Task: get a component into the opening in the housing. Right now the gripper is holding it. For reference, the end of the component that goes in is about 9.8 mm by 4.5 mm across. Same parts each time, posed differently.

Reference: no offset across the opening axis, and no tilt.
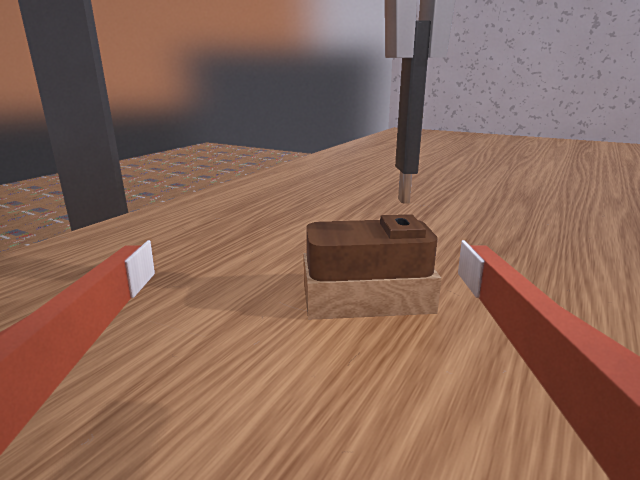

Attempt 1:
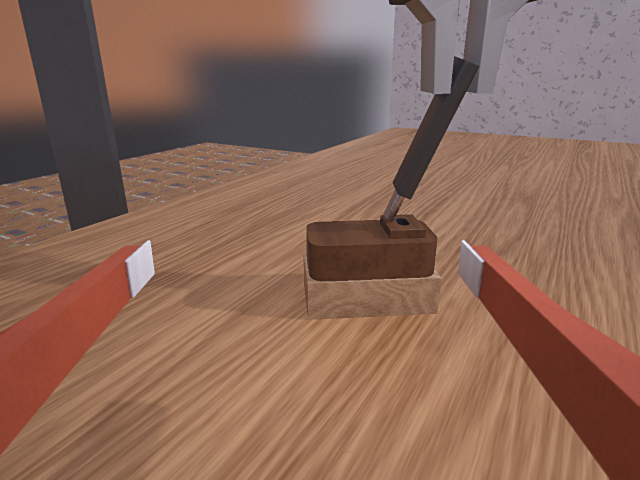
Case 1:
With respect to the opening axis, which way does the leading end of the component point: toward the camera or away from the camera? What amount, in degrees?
Away, 2°
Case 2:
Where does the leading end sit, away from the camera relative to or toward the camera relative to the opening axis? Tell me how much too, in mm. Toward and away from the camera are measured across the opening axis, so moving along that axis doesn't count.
Away, 1.5 mm
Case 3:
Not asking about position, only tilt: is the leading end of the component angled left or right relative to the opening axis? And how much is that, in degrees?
Left, 21°

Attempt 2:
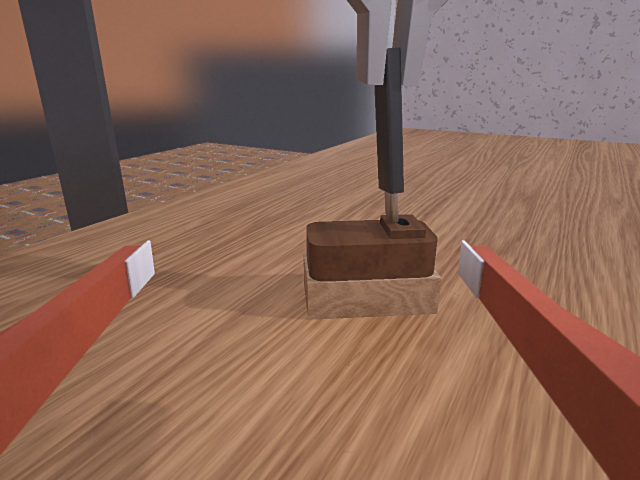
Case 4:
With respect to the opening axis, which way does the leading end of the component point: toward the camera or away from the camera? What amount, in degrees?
Toward, 3°
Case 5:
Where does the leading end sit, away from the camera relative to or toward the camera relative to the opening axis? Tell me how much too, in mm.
Toward, 1.2 mm
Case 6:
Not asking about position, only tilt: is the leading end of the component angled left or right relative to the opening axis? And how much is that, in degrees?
Right, 5°

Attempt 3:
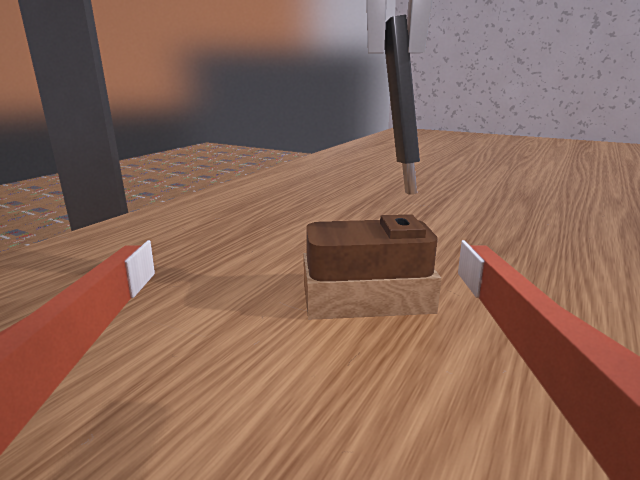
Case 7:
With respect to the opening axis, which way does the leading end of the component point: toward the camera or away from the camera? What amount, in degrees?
Toward, 5°
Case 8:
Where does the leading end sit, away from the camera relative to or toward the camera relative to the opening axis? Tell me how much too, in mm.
Away, 3.4 mm
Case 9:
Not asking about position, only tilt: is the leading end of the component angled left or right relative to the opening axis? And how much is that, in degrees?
Right, 10°

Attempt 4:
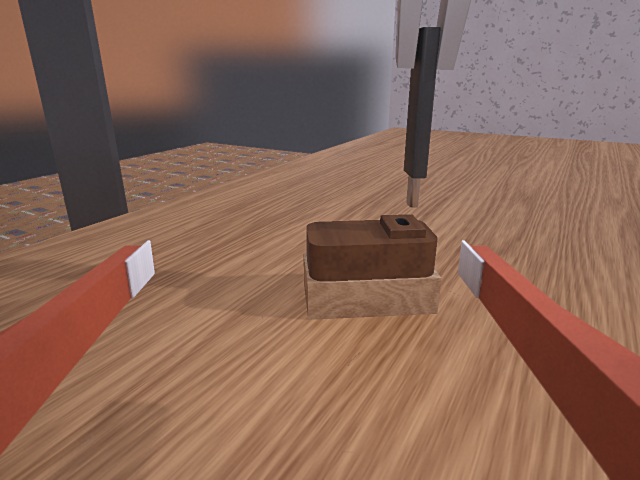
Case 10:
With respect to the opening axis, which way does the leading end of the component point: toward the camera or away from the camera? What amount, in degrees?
0°
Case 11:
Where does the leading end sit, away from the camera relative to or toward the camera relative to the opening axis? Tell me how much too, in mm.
Away, 1.4 mm
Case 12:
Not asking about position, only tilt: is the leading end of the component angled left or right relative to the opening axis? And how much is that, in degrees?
0°

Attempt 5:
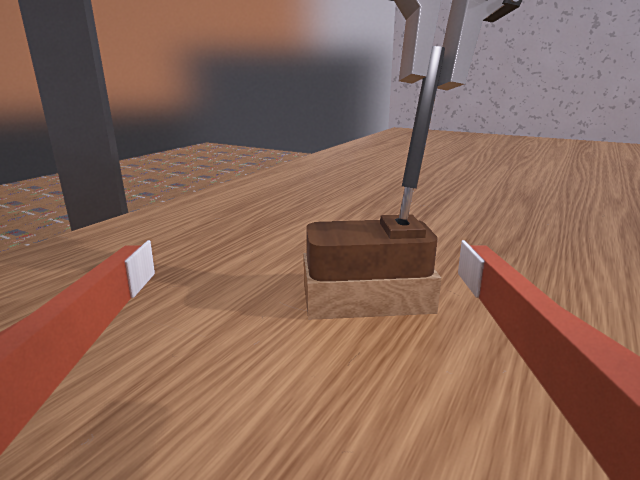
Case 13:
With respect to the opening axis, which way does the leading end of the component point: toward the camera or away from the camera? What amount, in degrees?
Toward, 13°
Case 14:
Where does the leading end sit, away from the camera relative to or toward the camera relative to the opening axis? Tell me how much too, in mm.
Toward, 1.4 mm
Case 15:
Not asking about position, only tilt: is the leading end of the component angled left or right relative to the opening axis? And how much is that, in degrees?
Left, 7°

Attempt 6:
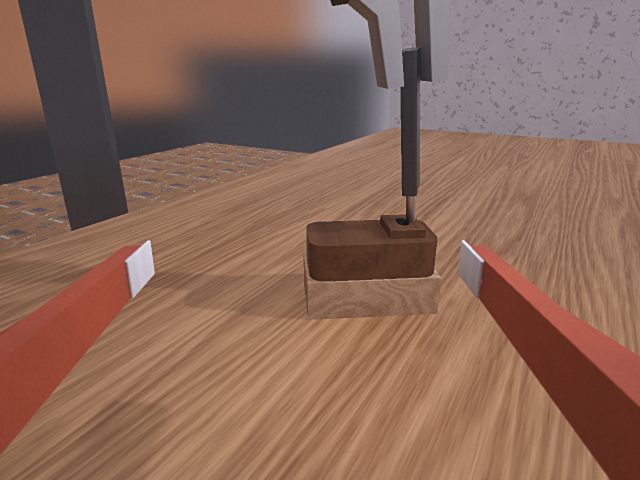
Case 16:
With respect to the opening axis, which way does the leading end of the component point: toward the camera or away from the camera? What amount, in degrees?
Away, 5°
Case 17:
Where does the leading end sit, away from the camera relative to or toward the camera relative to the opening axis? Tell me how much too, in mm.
Away, 2.4 mm
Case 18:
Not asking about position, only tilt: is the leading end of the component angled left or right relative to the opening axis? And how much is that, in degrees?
Right, 5°

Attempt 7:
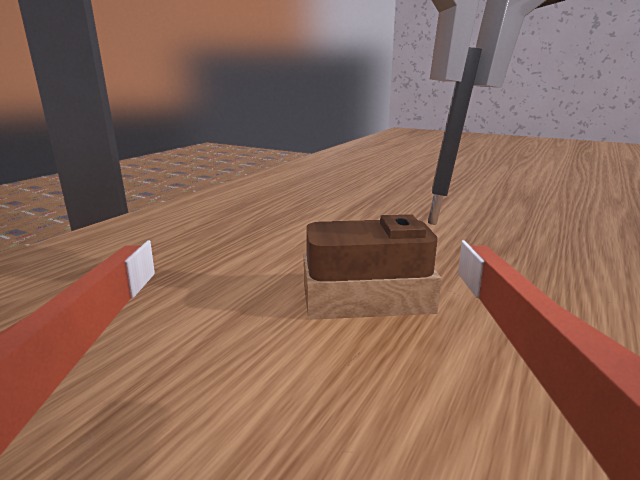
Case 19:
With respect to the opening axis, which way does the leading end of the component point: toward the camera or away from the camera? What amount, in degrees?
Toward, 4°
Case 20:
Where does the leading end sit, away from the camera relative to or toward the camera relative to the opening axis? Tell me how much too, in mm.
Toward, 0.1 mm
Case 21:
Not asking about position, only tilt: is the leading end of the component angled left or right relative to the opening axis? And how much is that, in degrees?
Left, 7°
